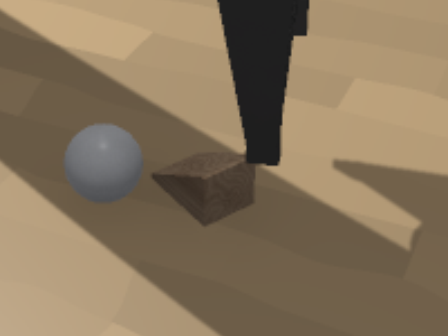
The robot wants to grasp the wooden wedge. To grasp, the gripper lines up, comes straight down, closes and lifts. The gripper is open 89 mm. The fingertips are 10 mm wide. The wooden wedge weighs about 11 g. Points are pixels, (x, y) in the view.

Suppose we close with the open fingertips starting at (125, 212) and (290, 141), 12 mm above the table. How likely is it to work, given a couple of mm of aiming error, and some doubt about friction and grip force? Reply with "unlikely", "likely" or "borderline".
likely
